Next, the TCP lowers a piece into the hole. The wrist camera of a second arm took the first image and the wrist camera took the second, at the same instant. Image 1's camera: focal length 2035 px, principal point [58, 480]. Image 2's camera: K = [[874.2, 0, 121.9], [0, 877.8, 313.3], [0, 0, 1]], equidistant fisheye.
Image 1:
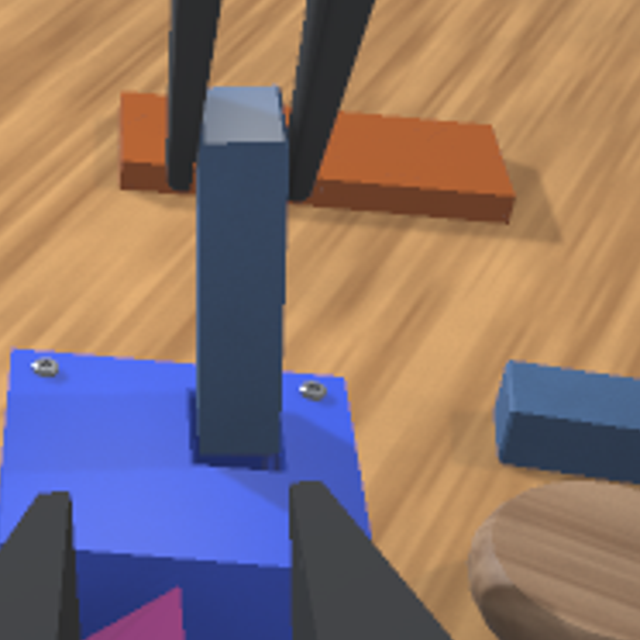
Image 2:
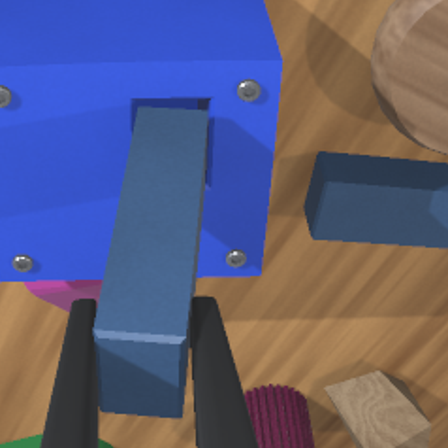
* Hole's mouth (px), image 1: [235, 429]
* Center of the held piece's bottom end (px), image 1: [236, 422]
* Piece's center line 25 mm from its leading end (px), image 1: [239, 282]
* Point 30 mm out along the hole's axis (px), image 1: [265, 258]
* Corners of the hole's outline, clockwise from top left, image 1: [191, 391], [273, 399], [282, 469], [195, 462]
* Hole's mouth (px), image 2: [172, 145]
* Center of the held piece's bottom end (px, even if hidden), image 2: [172, 147]
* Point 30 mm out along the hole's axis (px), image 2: [182, 260]
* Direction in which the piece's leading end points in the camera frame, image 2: [0.13, -0.73, 0.67]
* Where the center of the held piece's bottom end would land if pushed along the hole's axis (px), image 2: [172, 143]
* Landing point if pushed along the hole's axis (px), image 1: [235, 428]
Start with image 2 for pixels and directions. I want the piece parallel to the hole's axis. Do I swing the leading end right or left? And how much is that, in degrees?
8° left
